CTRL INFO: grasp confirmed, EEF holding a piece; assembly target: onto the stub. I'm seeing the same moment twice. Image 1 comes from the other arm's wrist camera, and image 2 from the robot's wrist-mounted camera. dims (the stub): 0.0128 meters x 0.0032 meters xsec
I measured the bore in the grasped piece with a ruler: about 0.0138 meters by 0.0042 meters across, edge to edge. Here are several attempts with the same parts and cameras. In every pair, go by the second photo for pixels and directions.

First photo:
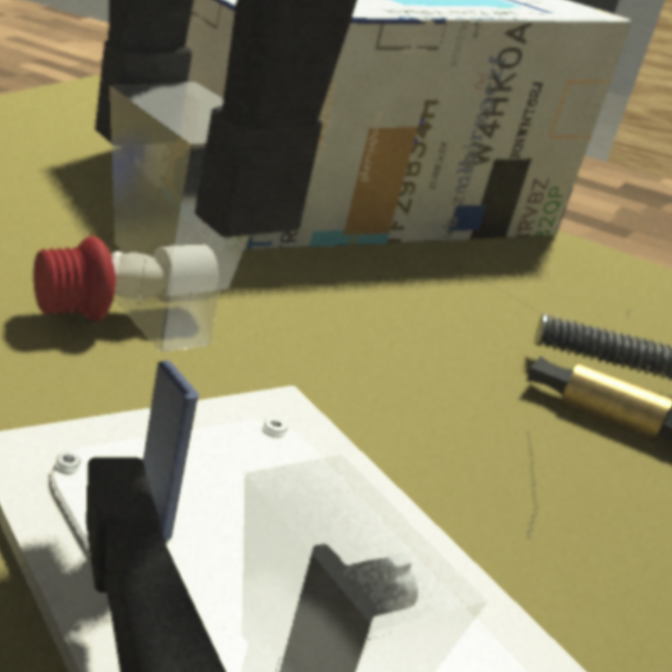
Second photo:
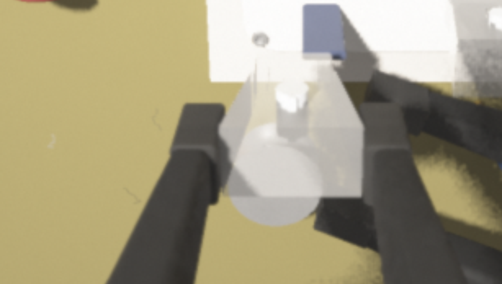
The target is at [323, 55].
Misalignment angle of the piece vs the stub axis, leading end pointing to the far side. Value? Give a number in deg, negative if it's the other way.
0.0
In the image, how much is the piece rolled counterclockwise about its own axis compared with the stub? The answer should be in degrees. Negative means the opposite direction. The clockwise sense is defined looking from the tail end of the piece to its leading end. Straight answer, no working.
0.0
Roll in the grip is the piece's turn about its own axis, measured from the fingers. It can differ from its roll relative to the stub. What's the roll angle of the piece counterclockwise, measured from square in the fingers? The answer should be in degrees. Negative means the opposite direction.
0.0

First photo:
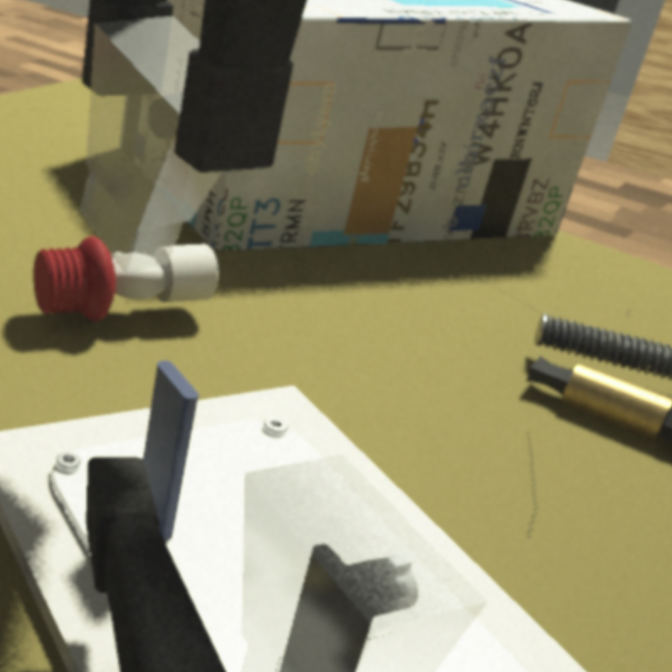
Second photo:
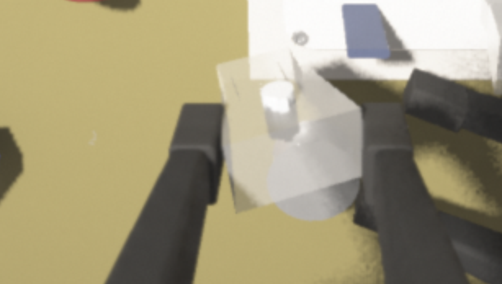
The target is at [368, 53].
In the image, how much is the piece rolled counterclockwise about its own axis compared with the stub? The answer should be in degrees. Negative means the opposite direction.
7.5
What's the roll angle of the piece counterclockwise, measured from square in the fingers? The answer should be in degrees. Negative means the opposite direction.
7.5

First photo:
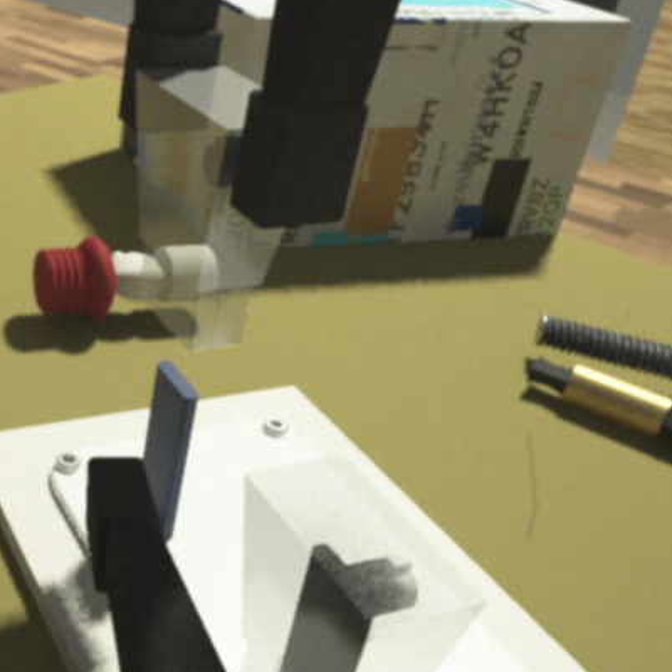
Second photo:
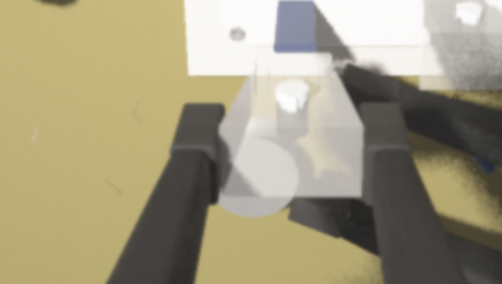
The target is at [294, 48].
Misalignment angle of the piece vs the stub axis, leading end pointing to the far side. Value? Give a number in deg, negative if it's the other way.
0.0
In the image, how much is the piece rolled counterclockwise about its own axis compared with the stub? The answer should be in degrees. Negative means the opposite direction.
0.0
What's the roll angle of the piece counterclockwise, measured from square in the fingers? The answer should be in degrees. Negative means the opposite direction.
0.0
